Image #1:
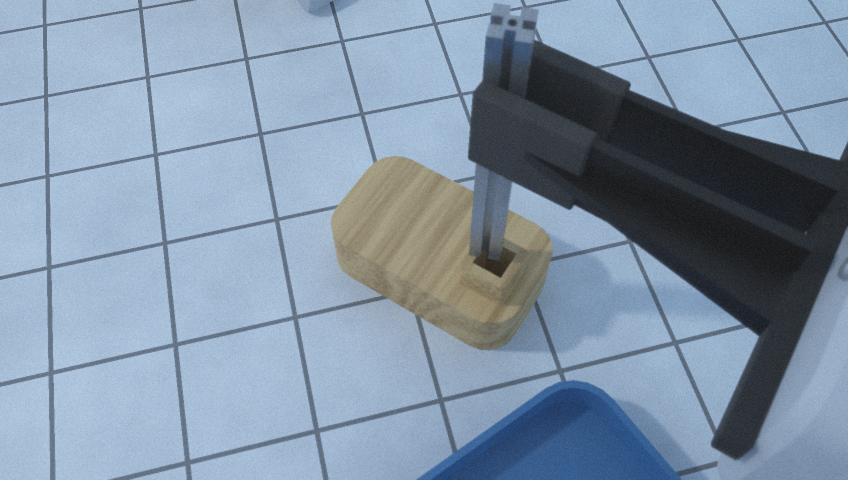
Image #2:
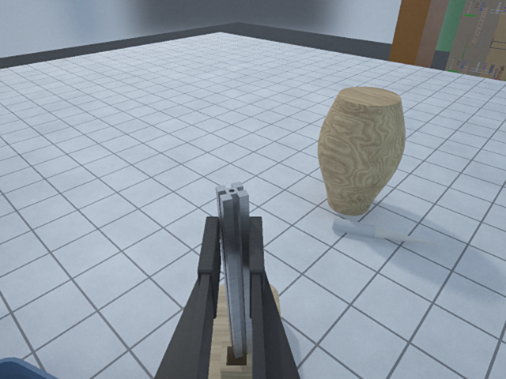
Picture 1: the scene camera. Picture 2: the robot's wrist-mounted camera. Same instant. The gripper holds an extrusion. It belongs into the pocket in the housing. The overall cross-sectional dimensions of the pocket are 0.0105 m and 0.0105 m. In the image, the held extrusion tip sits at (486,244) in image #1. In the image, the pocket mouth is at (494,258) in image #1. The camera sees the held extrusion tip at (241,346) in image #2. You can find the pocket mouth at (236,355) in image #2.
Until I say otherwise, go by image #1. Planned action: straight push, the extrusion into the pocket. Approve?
Not yet. Roll the extrusion 20 degrees clockwise, as seen from its back end. Move the extrusion 3 mm right and 4 mm to the near side. Then guide it straight in.

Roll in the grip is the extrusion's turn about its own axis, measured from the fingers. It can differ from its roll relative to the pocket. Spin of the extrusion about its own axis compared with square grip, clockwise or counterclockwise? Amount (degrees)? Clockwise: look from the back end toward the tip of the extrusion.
20 degrees counterclockwise

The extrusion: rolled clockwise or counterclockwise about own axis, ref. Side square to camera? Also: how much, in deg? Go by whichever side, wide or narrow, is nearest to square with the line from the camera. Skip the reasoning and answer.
5 degrees clockwise
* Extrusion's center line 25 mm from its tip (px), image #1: (491,204)
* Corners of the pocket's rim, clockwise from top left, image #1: (488,238), (516,253), (500,278), (472,262)
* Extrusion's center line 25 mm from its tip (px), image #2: (239,317)
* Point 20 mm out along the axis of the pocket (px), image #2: (236,332)
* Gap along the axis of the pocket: 1 mm
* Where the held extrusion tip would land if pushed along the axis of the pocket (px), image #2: (241,347)
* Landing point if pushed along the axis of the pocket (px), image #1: (486,245)
